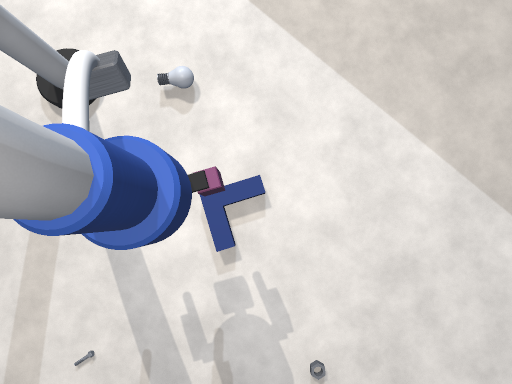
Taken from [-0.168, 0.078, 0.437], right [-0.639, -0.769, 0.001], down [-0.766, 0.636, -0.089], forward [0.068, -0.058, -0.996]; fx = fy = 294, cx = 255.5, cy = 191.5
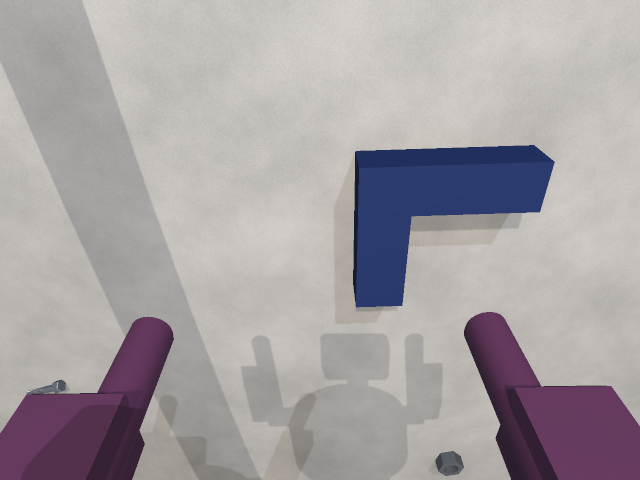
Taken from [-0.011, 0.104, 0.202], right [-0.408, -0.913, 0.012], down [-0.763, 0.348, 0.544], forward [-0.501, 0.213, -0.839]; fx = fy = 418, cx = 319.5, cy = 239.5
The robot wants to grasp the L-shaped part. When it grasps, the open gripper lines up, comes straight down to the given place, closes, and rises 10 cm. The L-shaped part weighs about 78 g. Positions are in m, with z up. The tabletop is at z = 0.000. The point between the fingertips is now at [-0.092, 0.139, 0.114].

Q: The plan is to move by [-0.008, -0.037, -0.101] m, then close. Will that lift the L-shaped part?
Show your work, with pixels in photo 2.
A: Open fingertips: [304, 167] and [479, 165]
Their height above the table: 0.012 m
Way in: a finger hits the L-shaped part at [488, 168].
Answer: No

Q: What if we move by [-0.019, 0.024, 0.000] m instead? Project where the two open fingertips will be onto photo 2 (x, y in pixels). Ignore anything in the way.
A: [146, 392] and [405, 388]

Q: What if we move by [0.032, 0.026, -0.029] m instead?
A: [74, 226] and [334, 222]

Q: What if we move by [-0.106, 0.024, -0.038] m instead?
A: [277, 427] and [444, 424]

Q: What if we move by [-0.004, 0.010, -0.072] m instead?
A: [205, 227] and [395, 224]
